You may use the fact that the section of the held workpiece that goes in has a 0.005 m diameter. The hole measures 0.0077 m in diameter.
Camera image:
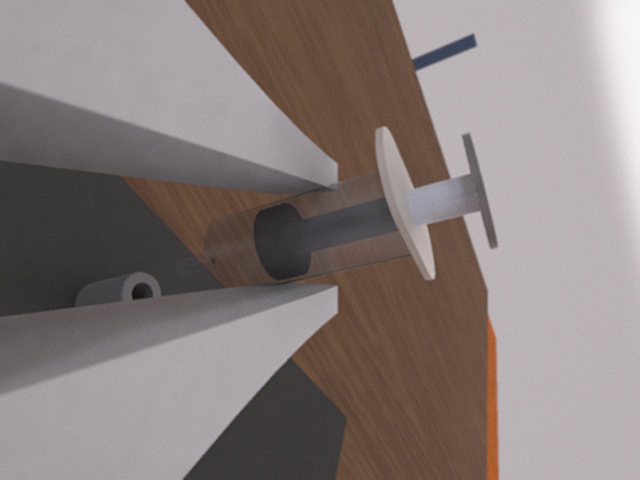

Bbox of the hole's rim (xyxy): [131, 282, 153, 307]
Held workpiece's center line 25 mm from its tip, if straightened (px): [251, 251]
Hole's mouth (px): [142, 294]
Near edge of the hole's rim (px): [131, 297]
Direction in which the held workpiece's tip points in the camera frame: [-0.91, 0.23, 0.36]
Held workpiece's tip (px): [181, 268]

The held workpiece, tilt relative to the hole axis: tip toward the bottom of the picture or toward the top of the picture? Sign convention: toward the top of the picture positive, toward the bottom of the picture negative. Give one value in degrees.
-1
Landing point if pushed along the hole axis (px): [127, 280]

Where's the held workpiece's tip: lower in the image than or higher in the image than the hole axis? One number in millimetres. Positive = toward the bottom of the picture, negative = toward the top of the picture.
-5.2
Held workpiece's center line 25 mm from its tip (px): [259, 248]

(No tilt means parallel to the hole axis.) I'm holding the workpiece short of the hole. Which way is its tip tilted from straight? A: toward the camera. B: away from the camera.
A

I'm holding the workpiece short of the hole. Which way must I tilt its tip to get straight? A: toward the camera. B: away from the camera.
B

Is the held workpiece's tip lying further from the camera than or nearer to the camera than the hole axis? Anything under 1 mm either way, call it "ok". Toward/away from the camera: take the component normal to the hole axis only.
Nearer

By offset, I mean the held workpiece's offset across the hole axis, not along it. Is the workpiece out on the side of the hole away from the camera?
No
